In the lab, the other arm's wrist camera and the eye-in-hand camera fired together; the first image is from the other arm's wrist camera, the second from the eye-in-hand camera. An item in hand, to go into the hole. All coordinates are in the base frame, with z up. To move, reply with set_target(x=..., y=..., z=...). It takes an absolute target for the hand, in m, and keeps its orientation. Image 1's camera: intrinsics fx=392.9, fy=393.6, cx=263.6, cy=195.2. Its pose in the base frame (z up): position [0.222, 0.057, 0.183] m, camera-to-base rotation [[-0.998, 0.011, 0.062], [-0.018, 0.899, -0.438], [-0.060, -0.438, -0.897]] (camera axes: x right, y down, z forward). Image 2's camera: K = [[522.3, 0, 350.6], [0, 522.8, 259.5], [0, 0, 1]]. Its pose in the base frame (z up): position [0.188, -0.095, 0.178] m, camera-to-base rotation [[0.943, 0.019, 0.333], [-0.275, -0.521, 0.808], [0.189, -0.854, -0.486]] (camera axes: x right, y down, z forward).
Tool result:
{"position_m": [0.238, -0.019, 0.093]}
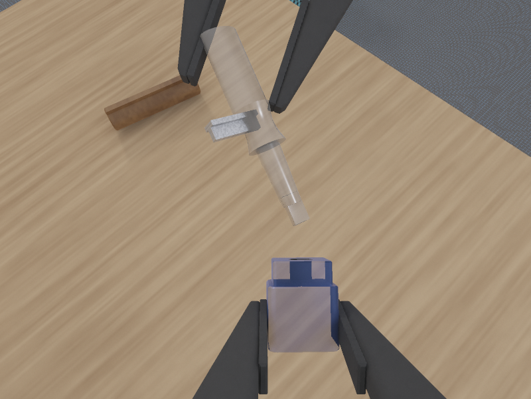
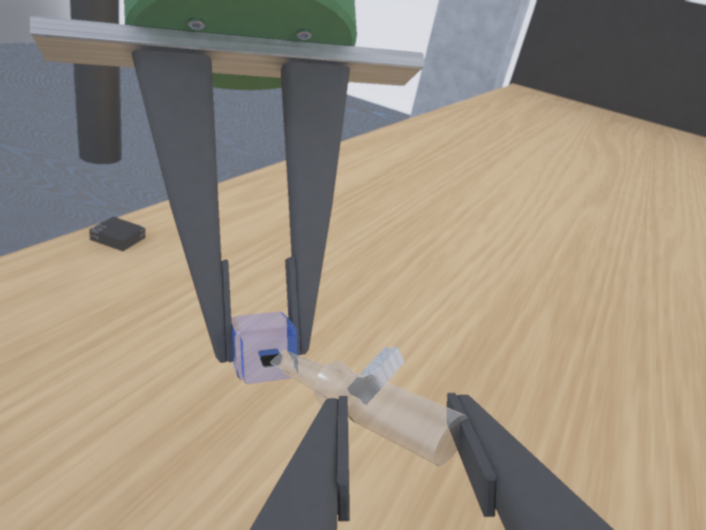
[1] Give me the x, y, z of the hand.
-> [0.238, -0.019, 0.093]
